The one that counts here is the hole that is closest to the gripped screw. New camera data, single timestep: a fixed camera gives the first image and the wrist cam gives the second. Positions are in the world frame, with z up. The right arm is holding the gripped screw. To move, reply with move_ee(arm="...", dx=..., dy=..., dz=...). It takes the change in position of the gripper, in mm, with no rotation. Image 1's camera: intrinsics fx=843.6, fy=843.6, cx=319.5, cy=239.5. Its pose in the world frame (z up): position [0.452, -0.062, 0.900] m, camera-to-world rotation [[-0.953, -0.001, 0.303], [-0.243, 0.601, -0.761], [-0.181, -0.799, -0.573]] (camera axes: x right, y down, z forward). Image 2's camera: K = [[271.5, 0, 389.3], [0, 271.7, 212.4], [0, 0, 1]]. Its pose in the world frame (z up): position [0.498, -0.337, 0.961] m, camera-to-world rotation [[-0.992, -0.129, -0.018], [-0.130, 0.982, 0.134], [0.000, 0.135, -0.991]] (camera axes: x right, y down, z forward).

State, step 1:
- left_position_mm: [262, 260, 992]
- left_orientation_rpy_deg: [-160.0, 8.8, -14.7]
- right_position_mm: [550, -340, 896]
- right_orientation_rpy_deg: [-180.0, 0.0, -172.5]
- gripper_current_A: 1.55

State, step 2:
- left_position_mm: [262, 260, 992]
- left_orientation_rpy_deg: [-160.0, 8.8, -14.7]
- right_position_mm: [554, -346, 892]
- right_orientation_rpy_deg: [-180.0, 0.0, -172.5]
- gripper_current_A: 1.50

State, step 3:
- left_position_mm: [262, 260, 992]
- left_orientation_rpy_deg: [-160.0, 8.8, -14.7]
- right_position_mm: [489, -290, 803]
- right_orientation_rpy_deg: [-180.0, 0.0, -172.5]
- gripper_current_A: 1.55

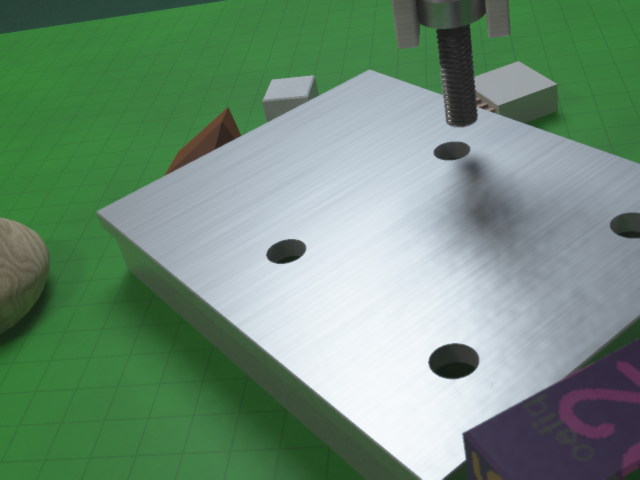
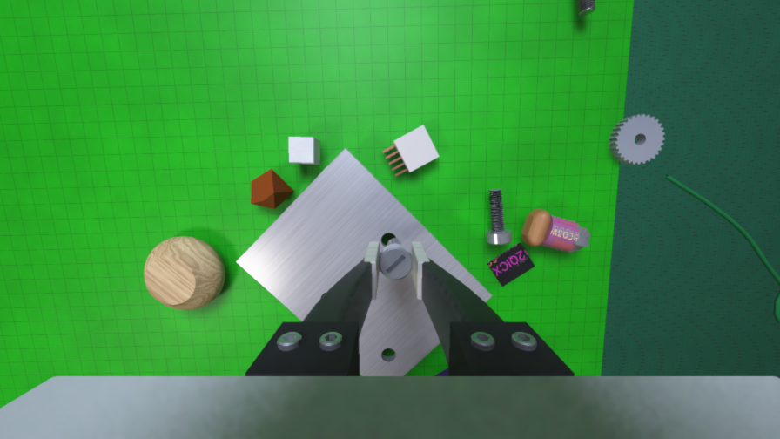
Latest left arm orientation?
[-160.0, 8.8, -14.7]
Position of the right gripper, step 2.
[554, -346, 892]
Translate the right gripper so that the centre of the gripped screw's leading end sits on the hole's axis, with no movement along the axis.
move_ee(arm="right", dx=4, dy=0, dz=0)
